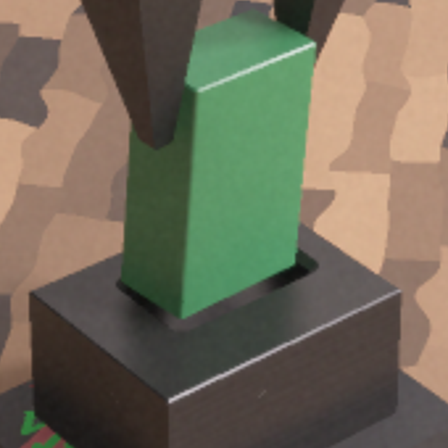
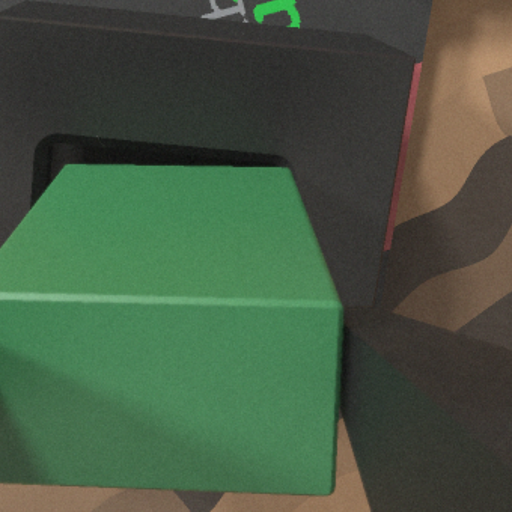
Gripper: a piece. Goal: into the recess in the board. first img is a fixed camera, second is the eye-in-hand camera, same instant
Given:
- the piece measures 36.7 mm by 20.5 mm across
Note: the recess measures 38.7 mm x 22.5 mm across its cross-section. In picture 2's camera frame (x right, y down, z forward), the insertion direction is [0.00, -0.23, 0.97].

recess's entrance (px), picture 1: (218, 274)
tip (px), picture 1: (208, 273)
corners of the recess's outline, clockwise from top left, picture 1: (121, 282), (253, 224), (313, 266), (180, 327)
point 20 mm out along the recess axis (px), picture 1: (218, 201)
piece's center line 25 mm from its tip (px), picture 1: (216, 180)
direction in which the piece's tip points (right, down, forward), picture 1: [-0.11, 0.88, 0.46]
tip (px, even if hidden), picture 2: (176, 226)
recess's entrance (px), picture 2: (159, 221)
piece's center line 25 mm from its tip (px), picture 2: (168, 278)
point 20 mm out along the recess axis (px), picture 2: (159, 265)
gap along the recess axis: 1.6 mm
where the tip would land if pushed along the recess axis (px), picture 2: (176, 223)
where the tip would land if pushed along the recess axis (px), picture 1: (208, 278)

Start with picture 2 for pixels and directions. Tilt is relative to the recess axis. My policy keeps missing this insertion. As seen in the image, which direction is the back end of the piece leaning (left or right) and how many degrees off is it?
Left, 3 degrees

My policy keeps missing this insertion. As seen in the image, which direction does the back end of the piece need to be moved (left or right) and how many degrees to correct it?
Right, 3 degrees

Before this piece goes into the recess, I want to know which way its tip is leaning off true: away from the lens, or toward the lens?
Away from the lens

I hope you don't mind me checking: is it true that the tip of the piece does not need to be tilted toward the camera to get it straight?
No

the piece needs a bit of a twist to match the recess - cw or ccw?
cw

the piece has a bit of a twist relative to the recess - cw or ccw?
ccw
